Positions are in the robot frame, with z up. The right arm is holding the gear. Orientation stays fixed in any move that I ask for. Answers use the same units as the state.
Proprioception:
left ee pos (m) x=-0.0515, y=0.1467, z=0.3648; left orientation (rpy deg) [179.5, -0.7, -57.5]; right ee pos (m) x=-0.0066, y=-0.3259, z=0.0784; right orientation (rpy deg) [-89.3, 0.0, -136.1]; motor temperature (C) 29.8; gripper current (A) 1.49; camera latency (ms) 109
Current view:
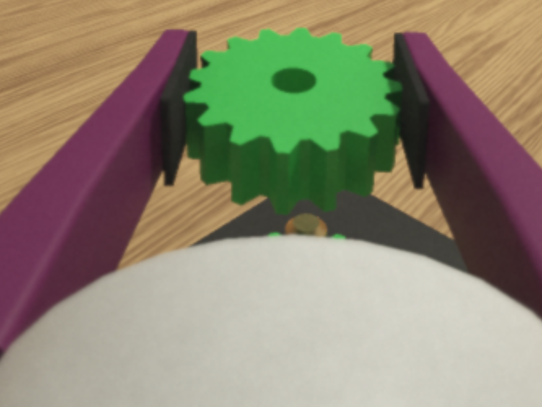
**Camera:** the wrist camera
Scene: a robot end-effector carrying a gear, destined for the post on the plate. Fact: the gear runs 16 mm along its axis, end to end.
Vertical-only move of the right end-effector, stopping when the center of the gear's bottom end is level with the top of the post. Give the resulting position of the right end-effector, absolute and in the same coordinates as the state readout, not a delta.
x=-0.0066, y=-0.3259, z=0.0564
